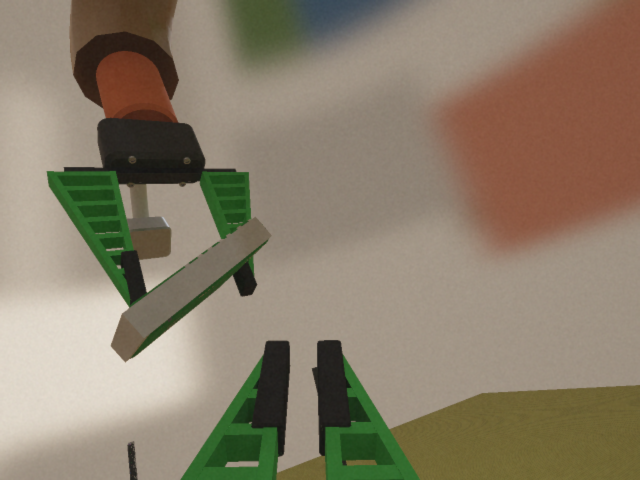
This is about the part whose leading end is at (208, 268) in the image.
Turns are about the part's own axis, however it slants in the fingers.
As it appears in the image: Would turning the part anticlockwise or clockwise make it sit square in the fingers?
clockwise
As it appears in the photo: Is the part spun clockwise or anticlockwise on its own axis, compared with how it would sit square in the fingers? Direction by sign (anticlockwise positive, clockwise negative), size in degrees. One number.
29
